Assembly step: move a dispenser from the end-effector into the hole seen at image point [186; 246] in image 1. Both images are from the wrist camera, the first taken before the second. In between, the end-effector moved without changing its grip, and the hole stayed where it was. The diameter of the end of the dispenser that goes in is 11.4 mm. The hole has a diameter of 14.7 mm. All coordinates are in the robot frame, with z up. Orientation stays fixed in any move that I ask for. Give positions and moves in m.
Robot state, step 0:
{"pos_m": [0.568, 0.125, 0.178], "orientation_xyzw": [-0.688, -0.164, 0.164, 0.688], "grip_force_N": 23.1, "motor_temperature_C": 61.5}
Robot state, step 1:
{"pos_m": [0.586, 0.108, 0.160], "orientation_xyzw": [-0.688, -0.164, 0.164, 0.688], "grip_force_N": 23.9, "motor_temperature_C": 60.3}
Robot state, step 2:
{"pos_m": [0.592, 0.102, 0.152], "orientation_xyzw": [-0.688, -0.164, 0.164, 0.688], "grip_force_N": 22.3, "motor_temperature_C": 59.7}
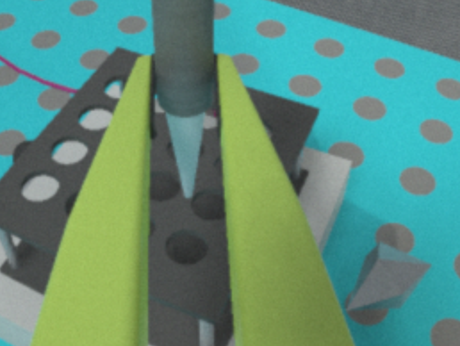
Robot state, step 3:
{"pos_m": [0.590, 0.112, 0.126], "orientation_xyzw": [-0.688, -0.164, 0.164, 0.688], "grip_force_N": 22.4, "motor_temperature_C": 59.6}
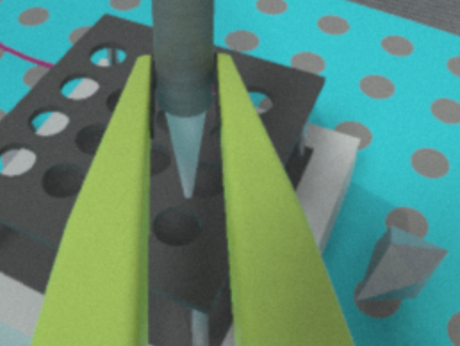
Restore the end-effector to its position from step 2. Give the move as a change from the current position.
[0.002, -0.010, 0.026]
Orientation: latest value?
[-0.688, -0.164, 0.164, 0.688]
